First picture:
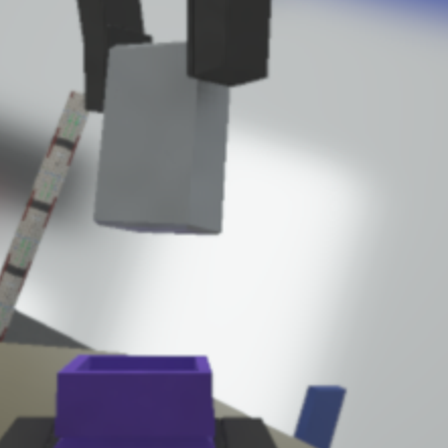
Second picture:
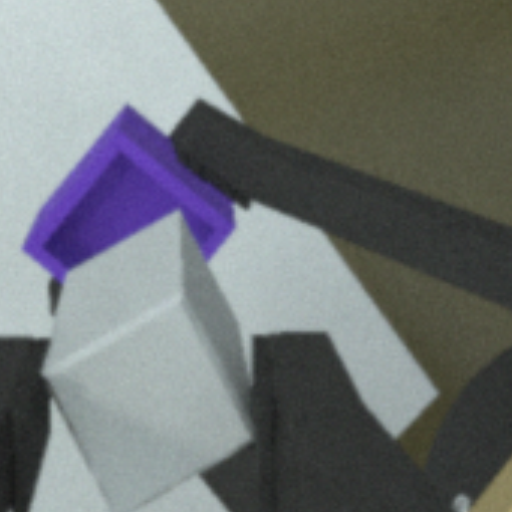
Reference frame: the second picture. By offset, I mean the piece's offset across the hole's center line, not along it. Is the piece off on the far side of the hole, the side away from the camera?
No
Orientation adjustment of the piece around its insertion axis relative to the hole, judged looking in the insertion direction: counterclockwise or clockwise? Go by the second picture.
counterclockwise
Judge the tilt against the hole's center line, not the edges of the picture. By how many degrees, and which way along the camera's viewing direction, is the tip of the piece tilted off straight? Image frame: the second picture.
4° away from the camera
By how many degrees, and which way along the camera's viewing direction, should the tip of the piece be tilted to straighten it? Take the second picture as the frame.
4° toward the camera
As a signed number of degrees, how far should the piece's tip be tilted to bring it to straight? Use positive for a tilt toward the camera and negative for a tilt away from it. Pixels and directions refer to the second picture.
+4°
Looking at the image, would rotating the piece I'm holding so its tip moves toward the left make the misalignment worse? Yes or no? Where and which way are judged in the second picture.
Yes
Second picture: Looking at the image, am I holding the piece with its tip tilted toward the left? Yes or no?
Yes
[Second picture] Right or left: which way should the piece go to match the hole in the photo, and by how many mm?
Left, 5.9 mm
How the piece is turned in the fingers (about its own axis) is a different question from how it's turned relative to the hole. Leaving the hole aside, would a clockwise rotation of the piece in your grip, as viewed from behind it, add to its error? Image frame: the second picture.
No
